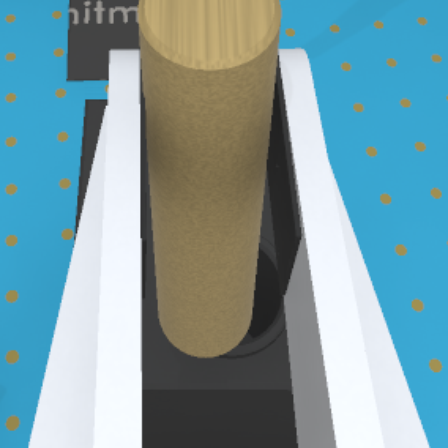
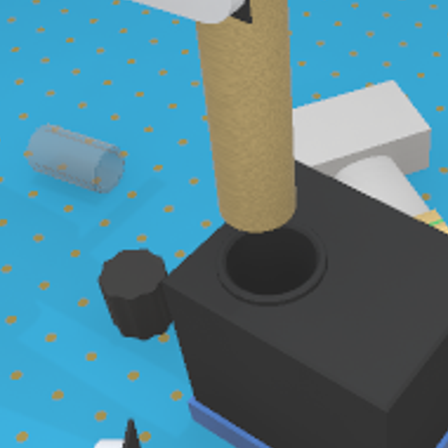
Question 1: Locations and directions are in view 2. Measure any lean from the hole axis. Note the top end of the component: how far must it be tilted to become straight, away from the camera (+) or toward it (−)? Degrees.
-1.6°
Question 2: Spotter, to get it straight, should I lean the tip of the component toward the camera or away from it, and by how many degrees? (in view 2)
Away from the camera, 1.6°
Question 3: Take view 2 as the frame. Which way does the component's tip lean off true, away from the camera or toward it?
Toward
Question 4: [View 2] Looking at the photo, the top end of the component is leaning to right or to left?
right
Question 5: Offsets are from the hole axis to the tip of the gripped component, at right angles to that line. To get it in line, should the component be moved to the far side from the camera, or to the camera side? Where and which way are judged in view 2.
To the camera side, 9 mm.
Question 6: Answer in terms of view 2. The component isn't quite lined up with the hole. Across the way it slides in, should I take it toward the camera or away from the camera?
toward
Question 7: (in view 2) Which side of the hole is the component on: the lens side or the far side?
the far side
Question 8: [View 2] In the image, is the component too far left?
Yes
